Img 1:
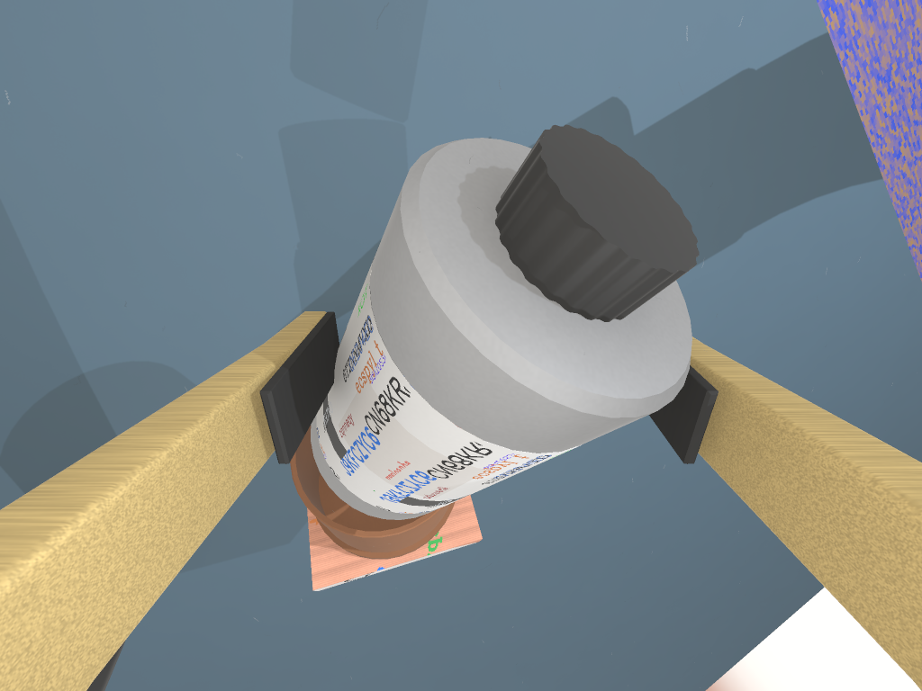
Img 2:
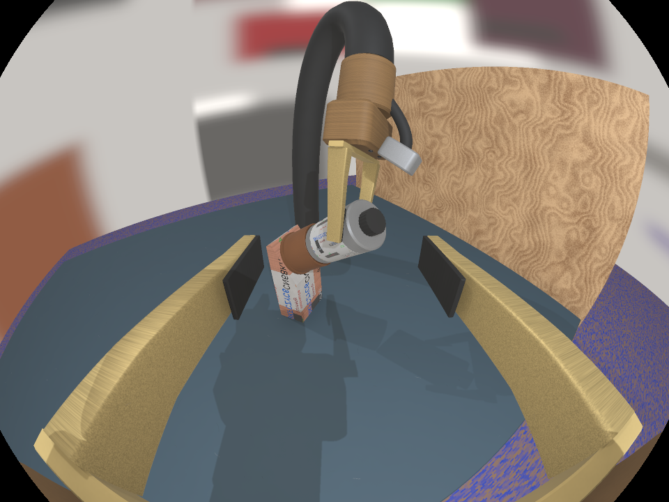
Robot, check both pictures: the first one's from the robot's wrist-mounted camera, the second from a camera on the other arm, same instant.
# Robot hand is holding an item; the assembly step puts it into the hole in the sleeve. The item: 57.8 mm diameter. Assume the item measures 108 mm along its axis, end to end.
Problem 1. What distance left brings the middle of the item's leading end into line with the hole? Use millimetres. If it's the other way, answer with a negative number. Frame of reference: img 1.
5.6
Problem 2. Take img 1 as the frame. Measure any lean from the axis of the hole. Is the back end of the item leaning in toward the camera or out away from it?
toward
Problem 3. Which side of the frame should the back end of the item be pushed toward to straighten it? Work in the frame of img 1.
Left
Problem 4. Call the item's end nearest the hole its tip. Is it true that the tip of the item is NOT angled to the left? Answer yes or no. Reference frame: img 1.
no
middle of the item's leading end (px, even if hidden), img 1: [396, 432]
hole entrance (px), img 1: [381, 442]
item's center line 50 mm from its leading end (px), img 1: [455, 369]
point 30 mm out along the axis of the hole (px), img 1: [376, 408]
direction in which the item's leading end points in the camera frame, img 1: [-0.43, 0.49, 0.76]
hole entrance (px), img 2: [320, 244]
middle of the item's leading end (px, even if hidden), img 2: [323, 243]
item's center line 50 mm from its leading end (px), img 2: [344, 234]
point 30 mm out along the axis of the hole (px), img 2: [336, 237]
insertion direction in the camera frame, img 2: [-0.76, 0.26, 0.60]
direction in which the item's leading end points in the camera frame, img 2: [-0.54, 0.18, 0.82]
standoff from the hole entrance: 9.9 mm
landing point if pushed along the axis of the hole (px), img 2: [318, 245]
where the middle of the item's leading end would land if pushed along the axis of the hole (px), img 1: [397, 441]
